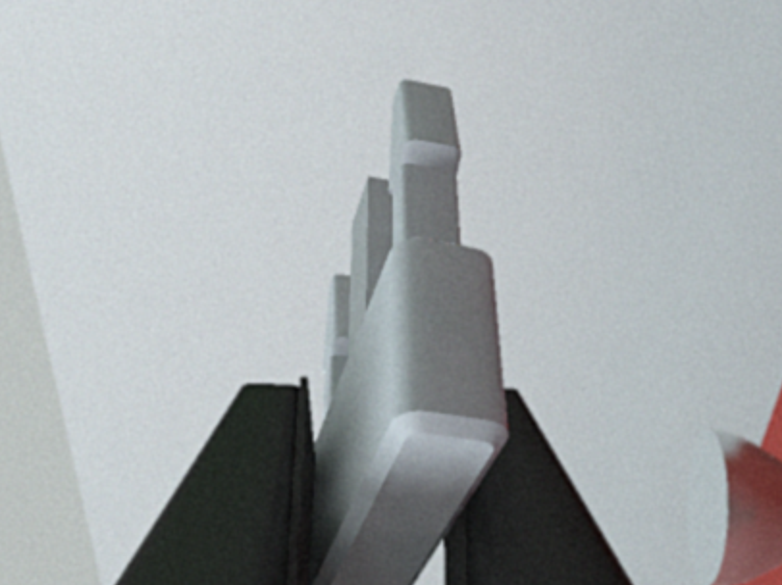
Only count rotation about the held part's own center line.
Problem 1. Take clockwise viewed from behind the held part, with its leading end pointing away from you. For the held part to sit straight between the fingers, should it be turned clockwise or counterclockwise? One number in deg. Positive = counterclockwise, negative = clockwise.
14

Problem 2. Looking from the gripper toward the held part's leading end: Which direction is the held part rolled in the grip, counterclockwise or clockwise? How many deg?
Clockwise, 14 degrees

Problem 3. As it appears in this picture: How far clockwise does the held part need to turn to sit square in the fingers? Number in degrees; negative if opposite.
-14

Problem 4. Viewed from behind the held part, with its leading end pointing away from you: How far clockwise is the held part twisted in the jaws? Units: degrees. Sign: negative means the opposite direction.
14
